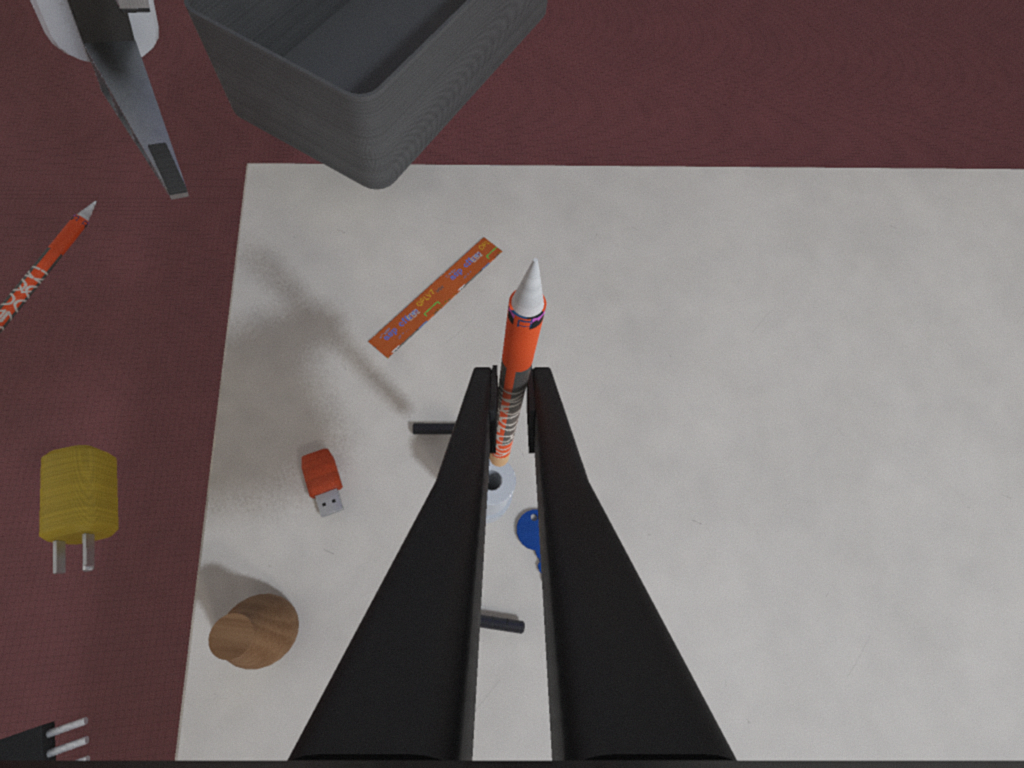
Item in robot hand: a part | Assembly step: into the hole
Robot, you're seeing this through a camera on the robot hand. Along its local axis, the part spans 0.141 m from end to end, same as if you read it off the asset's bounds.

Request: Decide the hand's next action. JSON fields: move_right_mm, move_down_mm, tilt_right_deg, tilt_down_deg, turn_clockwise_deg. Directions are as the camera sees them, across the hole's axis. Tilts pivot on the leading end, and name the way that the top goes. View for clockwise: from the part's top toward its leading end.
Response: {"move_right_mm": -1.2, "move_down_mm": 3.9, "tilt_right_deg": 2, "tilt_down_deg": 2, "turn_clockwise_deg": 0}
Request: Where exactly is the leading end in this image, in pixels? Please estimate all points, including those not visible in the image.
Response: [499, 458]
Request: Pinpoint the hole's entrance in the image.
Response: [491, 479]
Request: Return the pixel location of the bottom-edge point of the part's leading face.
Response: [498, 465]
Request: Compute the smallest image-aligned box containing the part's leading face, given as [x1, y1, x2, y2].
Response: [491, 451, 506, 465]
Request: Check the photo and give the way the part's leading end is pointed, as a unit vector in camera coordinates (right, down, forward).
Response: [-0.07, 0.40, 0.91]
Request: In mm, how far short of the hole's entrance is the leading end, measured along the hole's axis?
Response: Can't tell exactly when looking along the axis: about 12 to 39 mm. A look from the side would settle it.
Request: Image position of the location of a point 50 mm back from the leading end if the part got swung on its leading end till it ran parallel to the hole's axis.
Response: [510, 424]
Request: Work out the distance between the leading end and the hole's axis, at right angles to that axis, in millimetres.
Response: 4 mm
